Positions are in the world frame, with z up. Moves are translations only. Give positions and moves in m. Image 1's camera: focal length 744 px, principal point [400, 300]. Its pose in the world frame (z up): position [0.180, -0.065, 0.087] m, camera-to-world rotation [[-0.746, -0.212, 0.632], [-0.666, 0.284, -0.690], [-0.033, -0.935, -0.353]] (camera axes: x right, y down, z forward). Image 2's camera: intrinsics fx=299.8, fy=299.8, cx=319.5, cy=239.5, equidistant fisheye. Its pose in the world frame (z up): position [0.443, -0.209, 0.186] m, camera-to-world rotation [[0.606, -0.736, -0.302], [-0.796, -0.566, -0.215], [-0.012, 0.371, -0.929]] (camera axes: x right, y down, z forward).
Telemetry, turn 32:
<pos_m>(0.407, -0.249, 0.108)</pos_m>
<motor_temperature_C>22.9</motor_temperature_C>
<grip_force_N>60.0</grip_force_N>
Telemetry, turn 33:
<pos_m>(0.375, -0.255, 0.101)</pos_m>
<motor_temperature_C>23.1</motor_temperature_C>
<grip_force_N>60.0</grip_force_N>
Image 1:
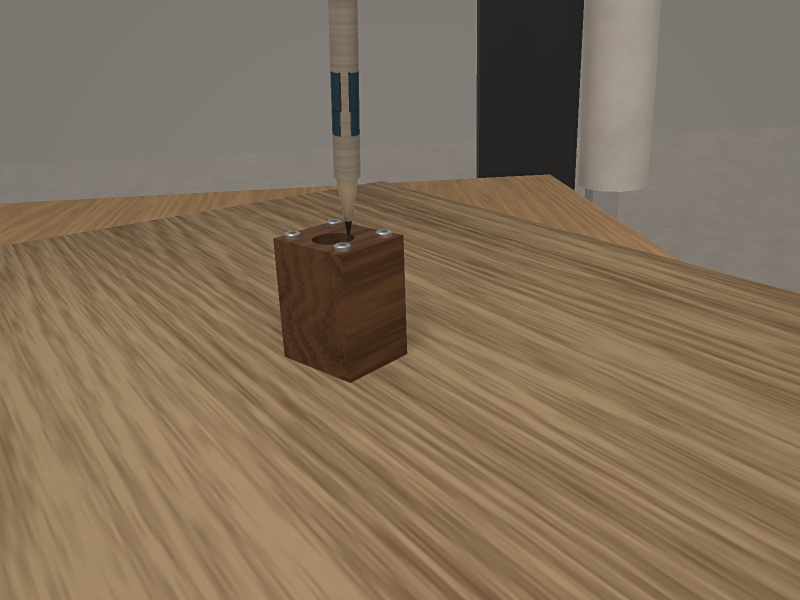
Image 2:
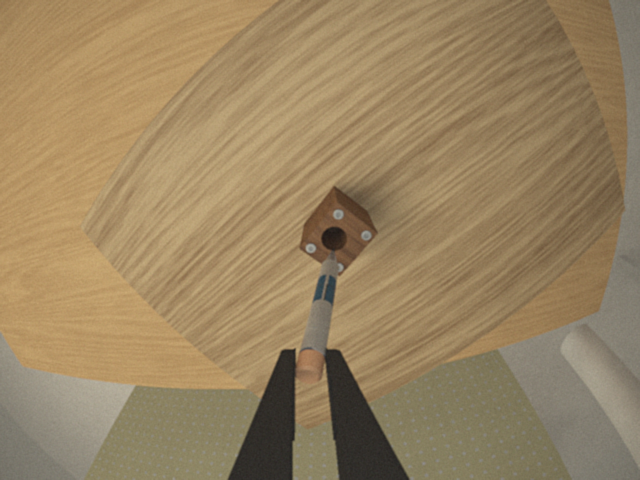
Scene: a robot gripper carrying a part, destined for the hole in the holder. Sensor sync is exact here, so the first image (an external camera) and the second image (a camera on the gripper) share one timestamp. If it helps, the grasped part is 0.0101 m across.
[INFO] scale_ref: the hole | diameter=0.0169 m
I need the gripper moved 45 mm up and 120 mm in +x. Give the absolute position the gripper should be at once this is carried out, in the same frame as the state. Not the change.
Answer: (0.495, -0.255, 0.146)

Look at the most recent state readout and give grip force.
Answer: 60.0 N

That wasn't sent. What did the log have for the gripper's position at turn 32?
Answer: (0.407, -0.249, 0.108)
